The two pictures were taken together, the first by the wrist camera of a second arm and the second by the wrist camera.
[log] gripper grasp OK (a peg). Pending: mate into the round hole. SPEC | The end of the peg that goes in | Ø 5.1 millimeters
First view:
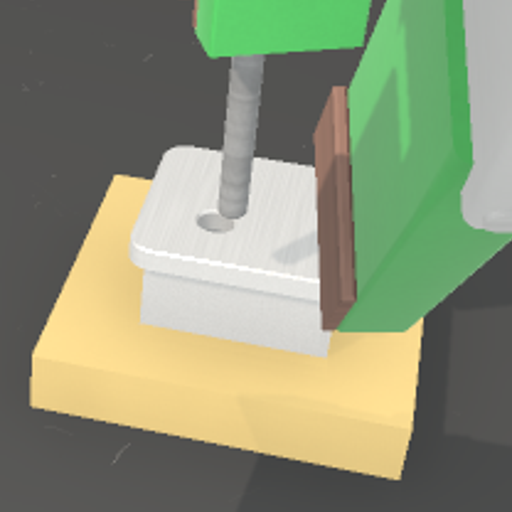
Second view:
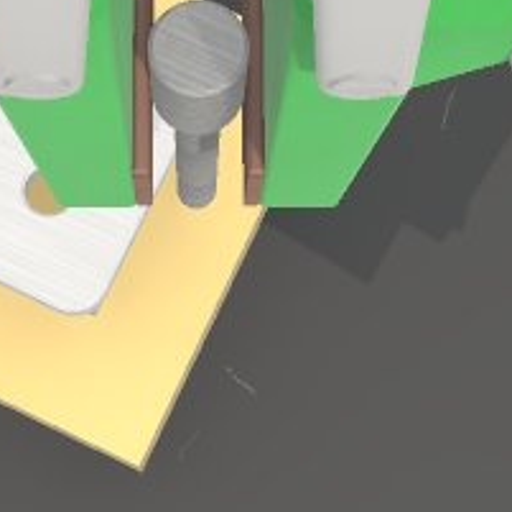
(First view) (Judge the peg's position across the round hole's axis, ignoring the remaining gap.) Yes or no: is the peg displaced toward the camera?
Yes
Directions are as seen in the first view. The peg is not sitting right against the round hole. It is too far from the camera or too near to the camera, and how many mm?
Too near to the camera, by 21.2 mm.
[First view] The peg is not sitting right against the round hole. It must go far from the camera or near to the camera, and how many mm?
Far from the camera, by 21.2 mm.
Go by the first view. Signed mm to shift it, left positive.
2.6 mm
